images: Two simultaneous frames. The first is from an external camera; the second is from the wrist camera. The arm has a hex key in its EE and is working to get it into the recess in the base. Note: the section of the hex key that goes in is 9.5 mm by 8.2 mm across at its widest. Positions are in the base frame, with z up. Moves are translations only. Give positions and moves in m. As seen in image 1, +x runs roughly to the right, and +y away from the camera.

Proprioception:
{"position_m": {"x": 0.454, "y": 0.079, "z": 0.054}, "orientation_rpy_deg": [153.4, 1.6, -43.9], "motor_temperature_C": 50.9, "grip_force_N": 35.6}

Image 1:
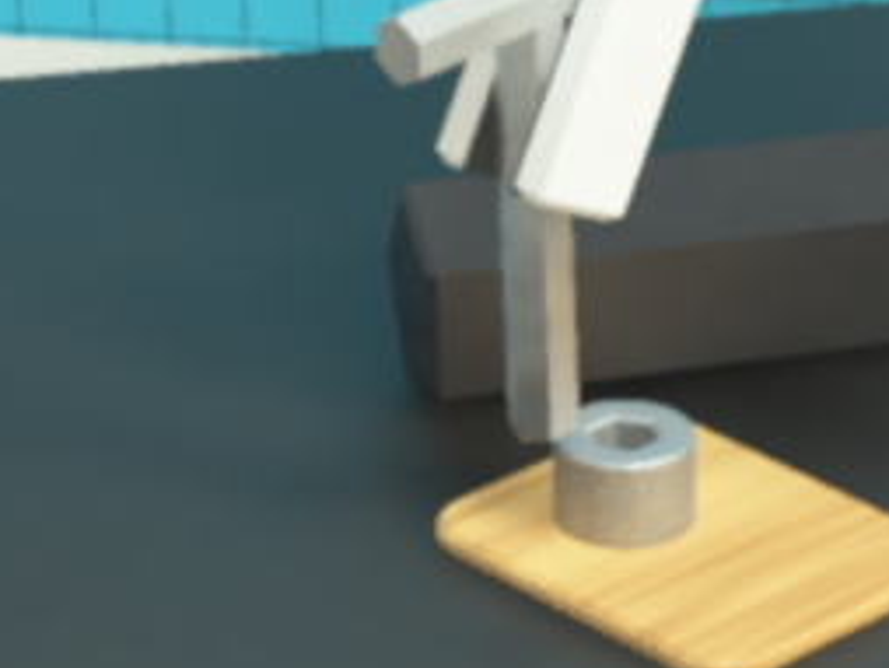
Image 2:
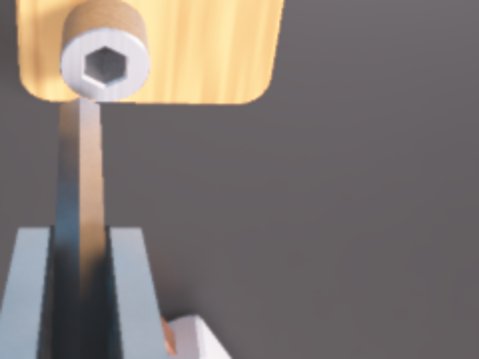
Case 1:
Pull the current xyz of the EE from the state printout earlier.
{"x": 0.454, "y": 0.079, "z": 0.054}
